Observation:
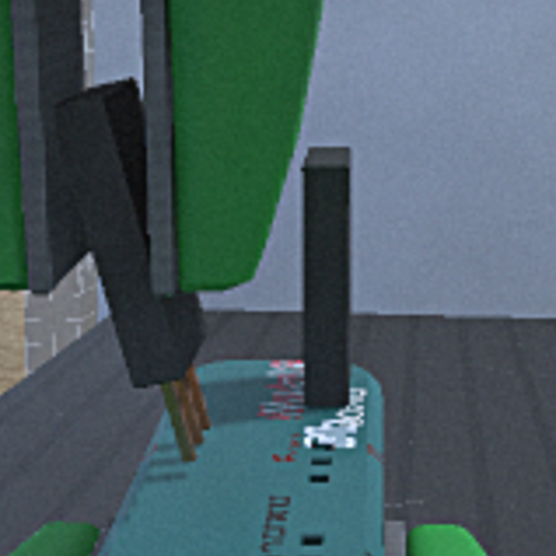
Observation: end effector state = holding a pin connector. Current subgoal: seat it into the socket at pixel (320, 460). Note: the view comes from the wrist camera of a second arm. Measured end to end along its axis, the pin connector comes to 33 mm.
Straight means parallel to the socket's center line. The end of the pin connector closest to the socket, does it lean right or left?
It leans right.
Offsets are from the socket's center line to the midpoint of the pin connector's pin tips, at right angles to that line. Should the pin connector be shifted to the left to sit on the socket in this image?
No
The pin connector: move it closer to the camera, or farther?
Closer
